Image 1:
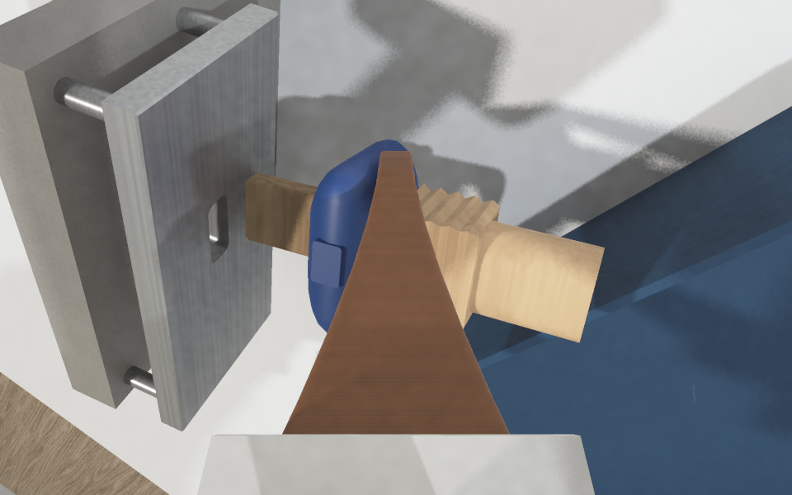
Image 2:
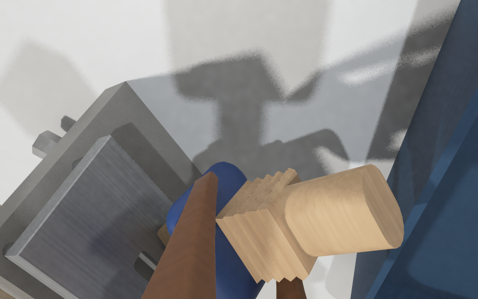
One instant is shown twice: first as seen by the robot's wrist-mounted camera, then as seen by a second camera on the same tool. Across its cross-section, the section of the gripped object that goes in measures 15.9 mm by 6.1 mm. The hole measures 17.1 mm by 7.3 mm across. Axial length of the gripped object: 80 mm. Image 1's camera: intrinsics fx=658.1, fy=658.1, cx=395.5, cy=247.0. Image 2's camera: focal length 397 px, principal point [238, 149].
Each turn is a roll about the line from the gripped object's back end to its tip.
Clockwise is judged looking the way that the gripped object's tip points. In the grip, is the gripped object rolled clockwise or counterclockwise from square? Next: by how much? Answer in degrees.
Clockwise, 16°
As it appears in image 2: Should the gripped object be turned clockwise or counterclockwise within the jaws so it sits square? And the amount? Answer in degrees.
Counterclockwise, 16°
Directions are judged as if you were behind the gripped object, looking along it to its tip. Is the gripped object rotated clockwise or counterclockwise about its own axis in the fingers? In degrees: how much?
Clockwise, 16°
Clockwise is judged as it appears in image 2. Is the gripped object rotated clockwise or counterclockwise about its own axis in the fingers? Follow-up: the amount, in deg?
Clockwise, 16°
